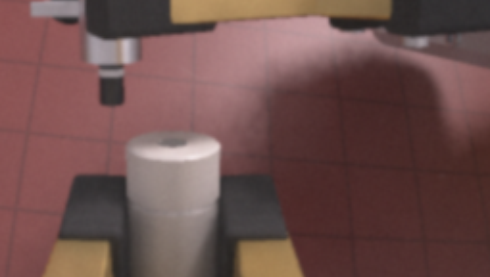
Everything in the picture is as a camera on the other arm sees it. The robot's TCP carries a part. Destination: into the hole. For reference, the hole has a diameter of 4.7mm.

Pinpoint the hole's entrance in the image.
(172, 143)

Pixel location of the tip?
(112, 103)

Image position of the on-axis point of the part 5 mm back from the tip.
(111, 73)

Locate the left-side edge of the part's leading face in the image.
(99, 103)

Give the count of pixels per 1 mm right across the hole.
6.5

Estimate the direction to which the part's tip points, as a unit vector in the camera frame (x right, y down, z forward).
[0.00, 0.98, 0.21]

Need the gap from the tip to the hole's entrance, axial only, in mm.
4.8 mm

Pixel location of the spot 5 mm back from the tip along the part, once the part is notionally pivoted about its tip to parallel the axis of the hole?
(111, 73)

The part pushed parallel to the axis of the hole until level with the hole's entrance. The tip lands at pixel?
(112, 132)

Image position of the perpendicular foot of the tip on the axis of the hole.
(172, 112)

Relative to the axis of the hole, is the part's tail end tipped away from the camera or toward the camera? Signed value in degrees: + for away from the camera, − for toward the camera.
0

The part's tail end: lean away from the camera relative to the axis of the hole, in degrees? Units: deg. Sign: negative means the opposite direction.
0

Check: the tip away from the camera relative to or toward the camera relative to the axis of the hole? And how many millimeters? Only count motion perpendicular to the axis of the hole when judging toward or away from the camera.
away, 6.3 mm

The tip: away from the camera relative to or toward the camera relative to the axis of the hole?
away

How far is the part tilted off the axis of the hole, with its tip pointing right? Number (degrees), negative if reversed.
0
